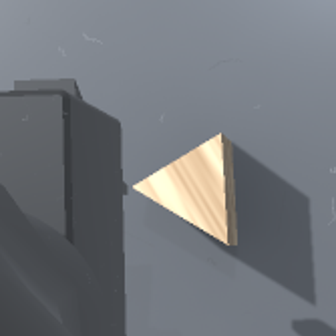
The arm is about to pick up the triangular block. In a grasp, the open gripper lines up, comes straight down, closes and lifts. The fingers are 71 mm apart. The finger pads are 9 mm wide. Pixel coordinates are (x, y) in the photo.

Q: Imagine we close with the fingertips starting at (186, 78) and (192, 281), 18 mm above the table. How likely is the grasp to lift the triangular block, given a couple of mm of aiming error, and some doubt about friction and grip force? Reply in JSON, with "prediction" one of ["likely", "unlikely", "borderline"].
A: {"prediction": "borderline"}
